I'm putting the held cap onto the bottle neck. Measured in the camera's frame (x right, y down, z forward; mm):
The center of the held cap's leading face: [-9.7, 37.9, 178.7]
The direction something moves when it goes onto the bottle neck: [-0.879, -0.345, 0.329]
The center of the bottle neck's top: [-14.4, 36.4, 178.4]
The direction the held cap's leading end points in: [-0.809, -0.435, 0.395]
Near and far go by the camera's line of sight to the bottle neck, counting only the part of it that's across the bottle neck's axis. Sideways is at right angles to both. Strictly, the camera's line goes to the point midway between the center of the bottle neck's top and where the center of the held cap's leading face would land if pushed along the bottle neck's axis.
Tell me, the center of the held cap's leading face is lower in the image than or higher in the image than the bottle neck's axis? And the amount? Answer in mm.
1 mm higher

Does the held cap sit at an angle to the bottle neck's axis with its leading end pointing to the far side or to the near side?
Far side

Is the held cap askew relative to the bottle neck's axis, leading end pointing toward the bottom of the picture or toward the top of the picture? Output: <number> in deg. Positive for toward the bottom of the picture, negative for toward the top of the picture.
-7

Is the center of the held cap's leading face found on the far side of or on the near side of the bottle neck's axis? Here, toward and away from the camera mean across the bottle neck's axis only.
Far side
